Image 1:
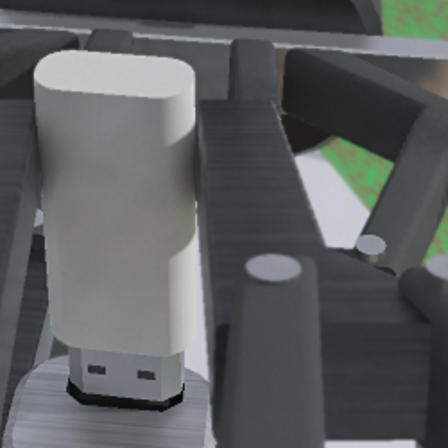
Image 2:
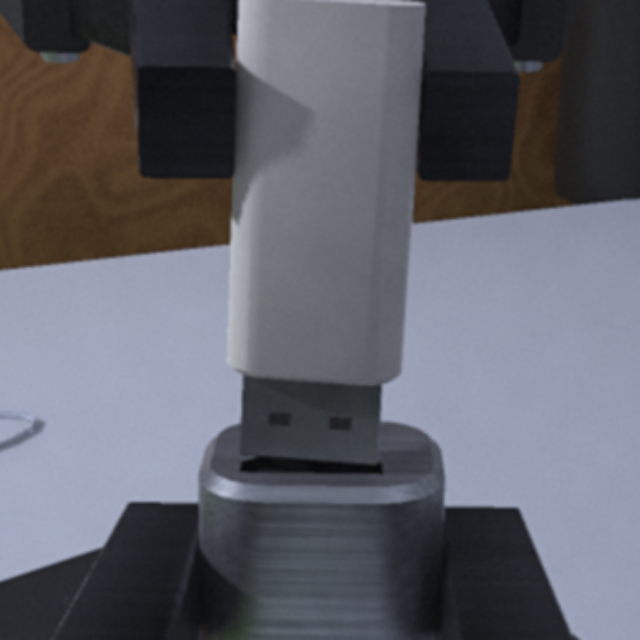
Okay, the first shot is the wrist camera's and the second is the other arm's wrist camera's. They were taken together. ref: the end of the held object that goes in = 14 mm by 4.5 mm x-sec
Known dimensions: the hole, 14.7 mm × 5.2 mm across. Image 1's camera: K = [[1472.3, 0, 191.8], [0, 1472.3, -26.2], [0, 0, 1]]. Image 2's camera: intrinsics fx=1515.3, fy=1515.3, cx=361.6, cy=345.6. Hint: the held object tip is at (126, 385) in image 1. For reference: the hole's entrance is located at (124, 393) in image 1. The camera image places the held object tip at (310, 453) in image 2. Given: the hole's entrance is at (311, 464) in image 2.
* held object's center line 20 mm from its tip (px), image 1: (121, 258)
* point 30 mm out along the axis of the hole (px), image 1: (127, 199)
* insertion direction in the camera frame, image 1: [-0.03, 0.88, 0.48]
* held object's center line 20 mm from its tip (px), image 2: (319, 264)
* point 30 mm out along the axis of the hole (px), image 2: (313, 176)
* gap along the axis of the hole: 1 mm
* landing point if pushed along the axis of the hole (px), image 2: (310, 464)
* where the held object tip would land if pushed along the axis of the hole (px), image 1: (125, 392)

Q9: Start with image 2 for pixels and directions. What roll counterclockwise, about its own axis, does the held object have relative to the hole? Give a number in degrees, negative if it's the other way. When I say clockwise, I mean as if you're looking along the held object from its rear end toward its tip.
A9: -4

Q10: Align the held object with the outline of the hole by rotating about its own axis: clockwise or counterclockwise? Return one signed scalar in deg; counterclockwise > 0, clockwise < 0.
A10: 4

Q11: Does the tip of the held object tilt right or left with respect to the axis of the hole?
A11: left
